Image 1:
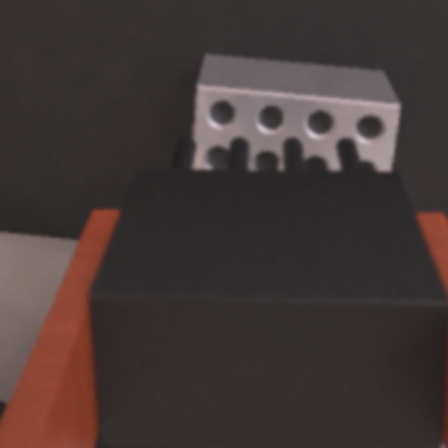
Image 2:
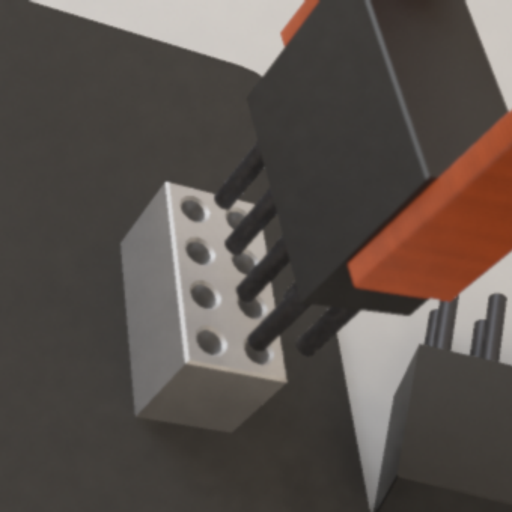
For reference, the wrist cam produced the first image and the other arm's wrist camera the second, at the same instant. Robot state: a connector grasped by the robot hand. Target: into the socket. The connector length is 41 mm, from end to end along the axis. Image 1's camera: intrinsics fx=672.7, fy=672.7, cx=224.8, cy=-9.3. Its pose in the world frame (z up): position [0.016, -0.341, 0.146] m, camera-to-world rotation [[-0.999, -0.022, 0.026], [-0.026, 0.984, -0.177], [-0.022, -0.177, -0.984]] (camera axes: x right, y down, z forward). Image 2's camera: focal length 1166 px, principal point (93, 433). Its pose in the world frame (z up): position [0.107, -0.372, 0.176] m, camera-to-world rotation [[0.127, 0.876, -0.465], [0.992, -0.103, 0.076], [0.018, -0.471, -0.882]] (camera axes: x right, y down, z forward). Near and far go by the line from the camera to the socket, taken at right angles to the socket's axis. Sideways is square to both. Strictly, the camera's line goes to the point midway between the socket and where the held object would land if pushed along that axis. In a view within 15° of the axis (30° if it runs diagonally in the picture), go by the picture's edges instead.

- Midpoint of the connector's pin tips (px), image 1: (266, 170)
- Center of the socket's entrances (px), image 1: (293, 144)
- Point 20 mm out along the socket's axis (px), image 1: (299, 209)
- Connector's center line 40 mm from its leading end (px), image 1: (266, 372)
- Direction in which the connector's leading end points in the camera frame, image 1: [0.06, -0.22, 0.97]
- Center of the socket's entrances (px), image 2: (225, 278)
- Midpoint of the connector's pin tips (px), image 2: (263, 272)
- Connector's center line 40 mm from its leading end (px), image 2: (442, 79)
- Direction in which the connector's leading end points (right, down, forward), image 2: [-0.40, 0.45, 0.80]
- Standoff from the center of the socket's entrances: 8.1 mm
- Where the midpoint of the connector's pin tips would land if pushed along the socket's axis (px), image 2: (234, 303)
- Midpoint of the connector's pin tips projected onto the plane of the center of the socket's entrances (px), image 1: (266, 147)
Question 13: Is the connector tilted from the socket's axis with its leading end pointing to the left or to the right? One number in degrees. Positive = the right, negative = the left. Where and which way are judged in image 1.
0
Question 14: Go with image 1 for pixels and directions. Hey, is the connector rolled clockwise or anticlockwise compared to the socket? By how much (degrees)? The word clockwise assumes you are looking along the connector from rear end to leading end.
Anticlockwise, 6°
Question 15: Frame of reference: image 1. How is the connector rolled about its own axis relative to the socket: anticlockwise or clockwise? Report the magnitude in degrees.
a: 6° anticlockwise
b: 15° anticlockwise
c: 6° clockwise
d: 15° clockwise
a
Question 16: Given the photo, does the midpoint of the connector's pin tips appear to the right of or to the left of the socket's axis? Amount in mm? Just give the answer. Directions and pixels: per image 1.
Left, 4.4 mm
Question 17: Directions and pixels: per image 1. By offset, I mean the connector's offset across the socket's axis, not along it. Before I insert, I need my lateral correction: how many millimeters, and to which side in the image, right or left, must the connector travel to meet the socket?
4.4 mm, right
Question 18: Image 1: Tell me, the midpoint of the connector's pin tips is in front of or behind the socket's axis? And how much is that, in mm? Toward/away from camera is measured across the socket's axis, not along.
Behind, 0.4 mm
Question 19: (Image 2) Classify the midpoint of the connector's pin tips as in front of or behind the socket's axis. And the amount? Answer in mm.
In front, 2.7 mm
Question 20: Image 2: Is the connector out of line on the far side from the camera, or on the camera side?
On the camera side, 2.7 mm.
